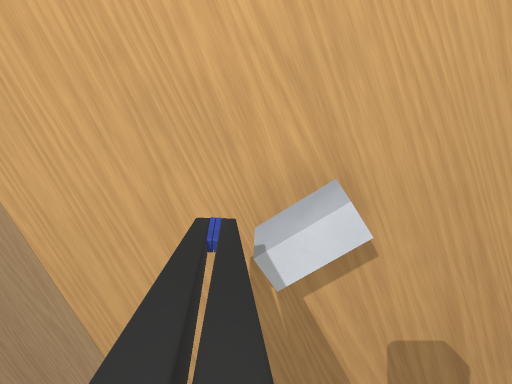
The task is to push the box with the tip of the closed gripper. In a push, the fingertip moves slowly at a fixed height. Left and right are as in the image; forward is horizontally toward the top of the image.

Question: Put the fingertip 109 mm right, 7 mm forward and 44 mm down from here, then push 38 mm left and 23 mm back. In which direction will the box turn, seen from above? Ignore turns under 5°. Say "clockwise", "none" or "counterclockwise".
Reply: none
